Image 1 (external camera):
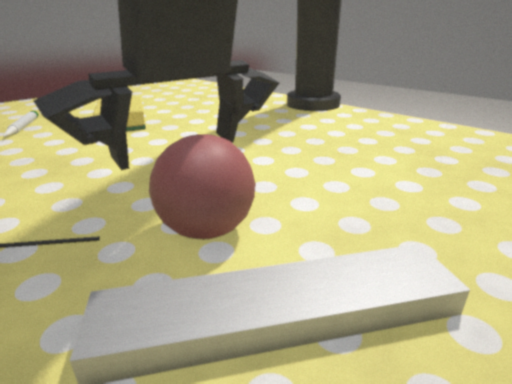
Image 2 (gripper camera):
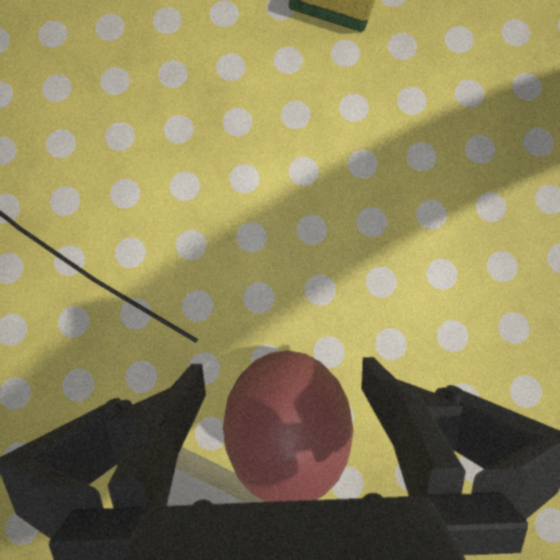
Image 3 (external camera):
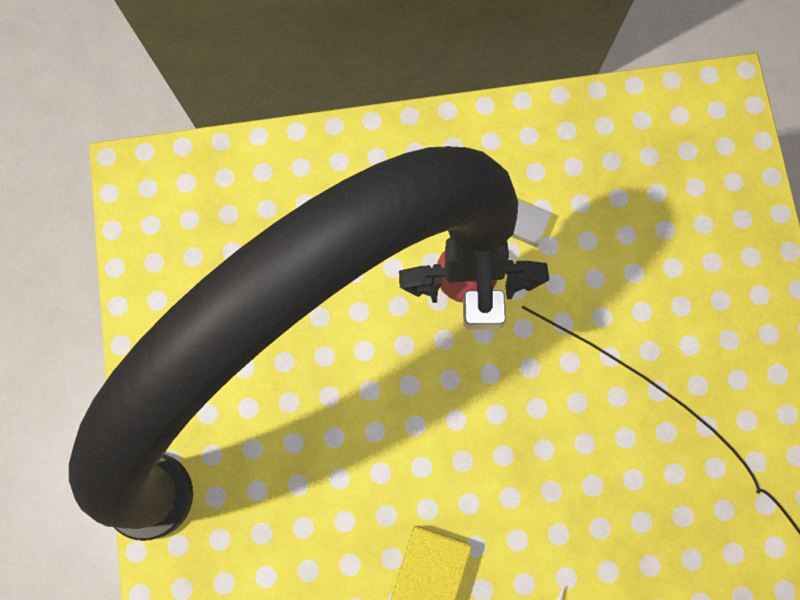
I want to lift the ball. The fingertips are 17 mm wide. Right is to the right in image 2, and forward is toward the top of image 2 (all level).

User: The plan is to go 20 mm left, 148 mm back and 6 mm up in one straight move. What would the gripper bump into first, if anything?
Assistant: Nothing
